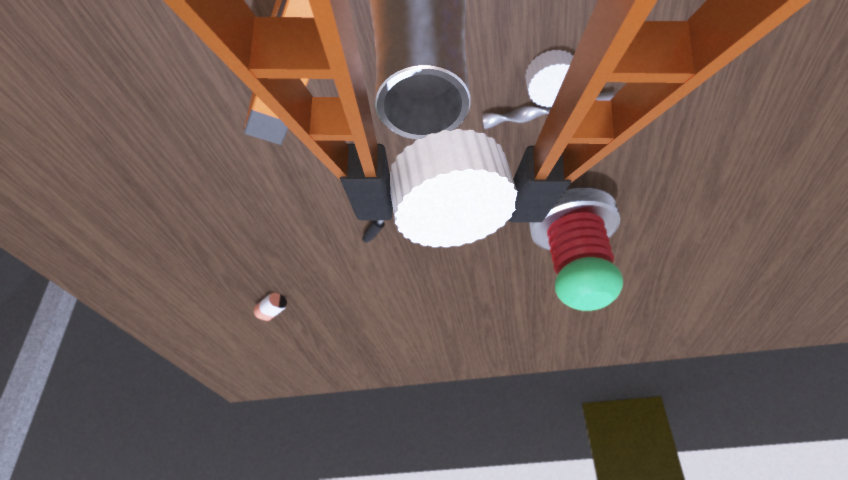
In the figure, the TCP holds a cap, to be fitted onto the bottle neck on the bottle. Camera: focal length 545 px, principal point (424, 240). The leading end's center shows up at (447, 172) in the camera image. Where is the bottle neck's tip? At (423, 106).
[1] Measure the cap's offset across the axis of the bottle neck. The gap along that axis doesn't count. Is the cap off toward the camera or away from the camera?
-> away from the camera
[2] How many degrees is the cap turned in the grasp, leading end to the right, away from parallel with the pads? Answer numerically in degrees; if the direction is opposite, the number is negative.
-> -10
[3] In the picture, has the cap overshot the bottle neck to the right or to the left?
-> It has overshot to the right.
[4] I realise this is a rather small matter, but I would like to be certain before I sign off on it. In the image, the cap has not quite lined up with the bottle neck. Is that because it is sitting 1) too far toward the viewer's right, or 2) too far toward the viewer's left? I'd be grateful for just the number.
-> 1
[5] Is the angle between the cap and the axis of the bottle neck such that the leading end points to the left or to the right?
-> left
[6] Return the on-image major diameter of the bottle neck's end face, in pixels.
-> 92
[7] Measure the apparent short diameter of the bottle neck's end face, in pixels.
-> 70
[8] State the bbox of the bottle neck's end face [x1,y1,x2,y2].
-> [377, 68, 468, 139]
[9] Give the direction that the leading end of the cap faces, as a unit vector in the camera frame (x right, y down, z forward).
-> [-0.16, -0.82, 0.56]
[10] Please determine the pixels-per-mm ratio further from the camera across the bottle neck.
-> 3.4
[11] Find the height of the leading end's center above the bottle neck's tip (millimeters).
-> 12.7
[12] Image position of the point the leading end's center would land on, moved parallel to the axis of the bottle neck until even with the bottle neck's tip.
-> (444, 133)
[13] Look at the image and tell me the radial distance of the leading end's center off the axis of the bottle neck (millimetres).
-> 10.1
